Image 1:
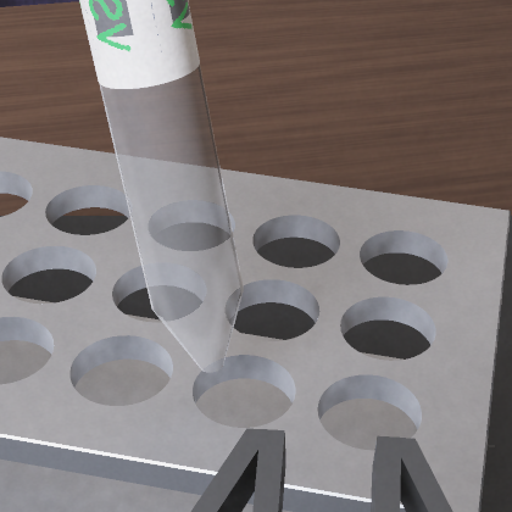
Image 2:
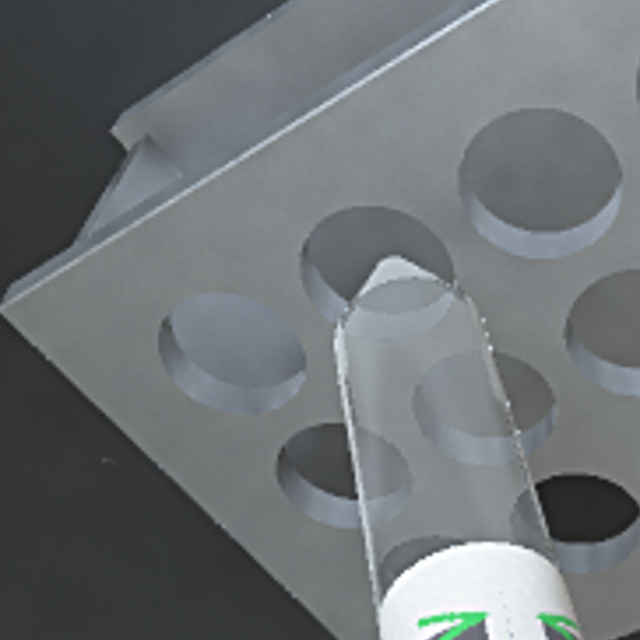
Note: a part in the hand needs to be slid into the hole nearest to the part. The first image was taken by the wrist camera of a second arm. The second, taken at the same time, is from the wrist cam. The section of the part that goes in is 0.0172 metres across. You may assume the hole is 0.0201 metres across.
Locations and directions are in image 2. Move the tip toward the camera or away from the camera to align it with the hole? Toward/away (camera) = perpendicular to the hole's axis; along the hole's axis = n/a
away
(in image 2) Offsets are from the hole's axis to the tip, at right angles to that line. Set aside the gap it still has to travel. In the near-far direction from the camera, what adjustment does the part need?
Move it farther from the camera.
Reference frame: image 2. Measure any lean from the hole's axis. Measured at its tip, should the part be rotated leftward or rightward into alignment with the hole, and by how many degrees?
Rightward, 14°
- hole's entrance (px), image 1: (244,390)
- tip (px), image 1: (212,366)
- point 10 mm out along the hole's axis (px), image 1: (244,351)
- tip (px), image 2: (394,272)
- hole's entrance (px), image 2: (377,276)
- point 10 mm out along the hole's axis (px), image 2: (366,318)
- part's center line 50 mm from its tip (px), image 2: (458,544)
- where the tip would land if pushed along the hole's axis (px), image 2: (401,242)
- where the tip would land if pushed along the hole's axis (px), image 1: (212,393)
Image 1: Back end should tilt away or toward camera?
toward
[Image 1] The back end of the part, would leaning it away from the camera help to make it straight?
No
